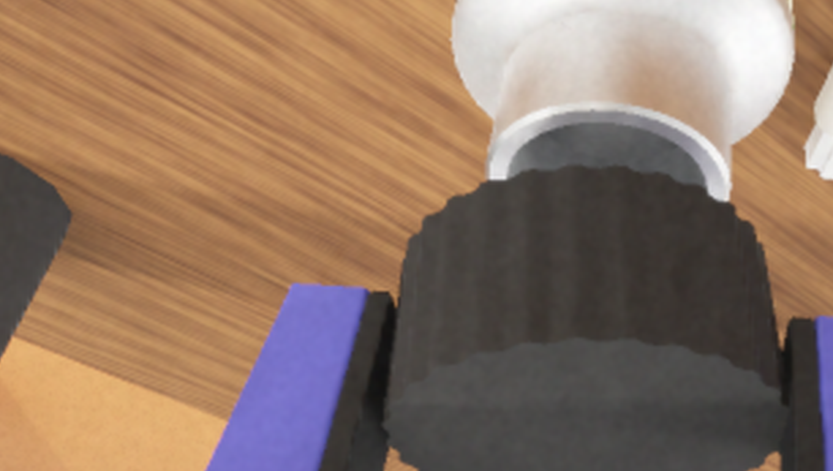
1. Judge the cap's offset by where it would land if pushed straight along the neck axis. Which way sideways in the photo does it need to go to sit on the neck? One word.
right
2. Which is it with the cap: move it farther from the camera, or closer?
Move it farther from the camera, 3.4 mm.
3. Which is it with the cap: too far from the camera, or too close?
Too close to the camera, 3.4 mm.
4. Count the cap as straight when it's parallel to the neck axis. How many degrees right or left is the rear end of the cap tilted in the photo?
7° right.
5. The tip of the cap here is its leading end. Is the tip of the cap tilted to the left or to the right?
The tip is tilted to the left.
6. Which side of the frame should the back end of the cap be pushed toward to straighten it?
Left
